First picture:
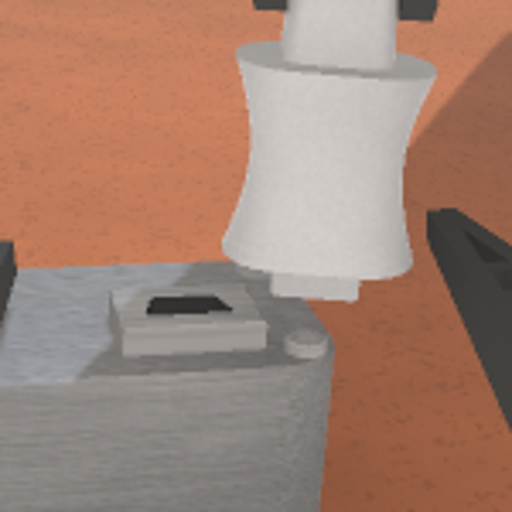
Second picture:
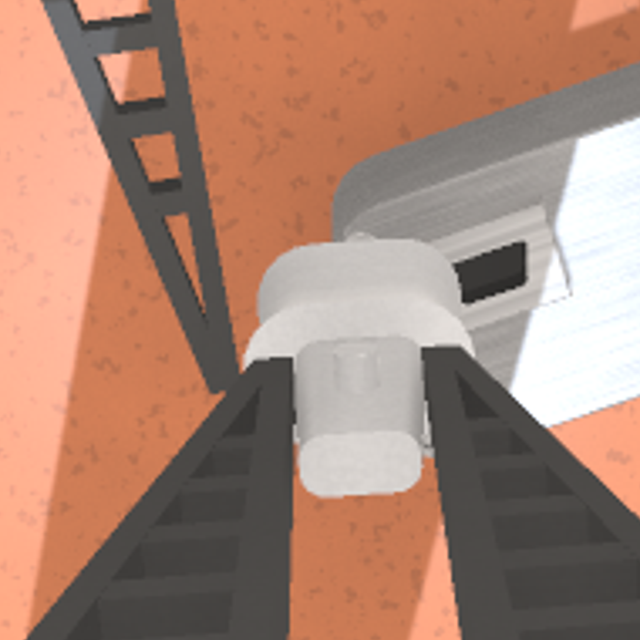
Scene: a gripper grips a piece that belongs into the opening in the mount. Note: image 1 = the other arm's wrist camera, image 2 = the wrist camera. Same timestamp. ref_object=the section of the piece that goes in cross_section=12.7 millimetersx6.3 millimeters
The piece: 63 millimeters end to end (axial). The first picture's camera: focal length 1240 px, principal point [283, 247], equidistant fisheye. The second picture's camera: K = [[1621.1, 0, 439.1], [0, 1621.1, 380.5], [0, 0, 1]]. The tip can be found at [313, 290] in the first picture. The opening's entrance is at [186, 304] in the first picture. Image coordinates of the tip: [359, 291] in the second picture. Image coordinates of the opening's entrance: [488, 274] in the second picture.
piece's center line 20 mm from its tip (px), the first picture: [326, 160]
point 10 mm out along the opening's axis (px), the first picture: [189, 241]
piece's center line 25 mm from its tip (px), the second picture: [360, 347]
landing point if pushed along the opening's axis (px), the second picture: [359, 284]
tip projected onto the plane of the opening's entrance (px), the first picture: [311, 312]
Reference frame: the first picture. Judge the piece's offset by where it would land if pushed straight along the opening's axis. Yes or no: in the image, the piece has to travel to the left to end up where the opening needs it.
Yes
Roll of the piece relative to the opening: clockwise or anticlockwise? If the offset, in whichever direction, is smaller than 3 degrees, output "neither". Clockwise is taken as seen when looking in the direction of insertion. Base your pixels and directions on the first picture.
clockwise
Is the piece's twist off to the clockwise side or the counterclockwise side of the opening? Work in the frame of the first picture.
clockwise
